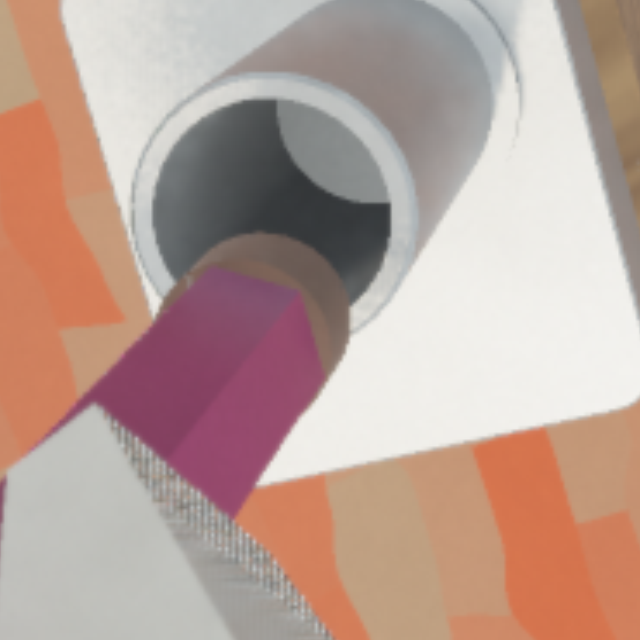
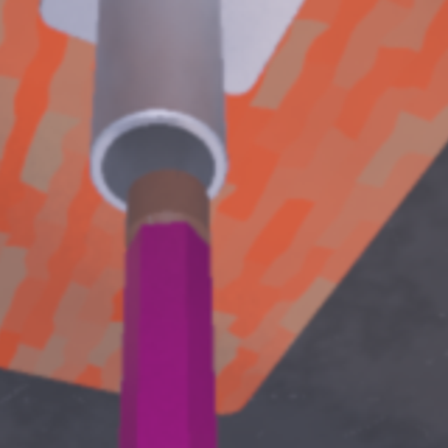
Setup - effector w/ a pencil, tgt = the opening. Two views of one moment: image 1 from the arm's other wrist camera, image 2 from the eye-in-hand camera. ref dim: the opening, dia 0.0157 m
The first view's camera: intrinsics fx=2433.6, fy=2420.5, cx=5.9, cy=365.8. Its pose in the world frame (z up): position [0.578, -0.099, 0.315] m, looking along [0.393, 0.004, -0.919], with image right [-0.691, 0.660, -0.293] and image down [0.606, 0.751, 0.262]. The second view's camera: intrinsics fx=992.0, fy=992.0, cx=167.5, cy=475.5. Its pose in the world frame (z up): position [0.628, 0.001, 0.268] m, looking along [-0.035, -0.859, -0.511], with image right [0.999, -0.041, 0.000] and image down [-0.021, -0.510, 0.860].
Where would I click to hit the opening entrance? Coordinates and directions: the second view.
(158, 170)
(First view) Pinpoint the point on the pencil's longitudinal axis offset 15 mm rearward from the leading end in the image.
(215, 379)
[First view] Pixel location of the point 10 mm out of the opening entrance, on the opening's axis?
(238, 251)
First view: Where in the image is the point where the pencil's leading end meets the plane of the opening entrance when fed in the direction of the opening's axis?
(295, 279)
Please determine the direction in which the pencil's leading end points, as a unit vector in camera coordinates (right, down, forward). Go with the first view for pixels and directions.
[0.29, -0.26, 0.92]
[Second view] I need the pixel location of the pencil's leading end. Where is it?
(167, 196)
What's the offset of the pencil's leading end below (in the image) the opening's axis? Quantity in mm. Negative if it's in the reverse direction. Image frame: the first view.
+4.0
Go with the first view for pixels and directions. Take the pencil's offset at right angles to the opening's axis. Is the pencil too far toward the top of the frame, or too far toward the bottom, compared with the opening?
Too far toward the bottom
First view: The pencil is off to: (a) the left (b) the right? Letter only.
b
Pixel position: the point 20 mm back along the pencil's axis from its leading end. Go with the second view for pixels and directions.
(167, 317)
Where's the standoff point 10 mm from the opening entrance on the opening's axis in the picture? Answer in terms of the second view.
(158, 223)
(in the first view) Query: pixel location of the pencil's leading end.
(267, 314)
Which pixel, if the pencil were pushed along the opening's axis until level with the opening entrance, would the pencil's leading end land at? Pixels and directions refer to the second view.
(167, 145)
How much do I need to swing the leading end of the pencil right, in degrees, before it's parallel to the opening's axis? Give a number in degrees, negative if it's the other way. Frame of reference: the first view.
0
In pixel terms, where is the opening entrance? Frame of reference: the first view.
(270, 217)
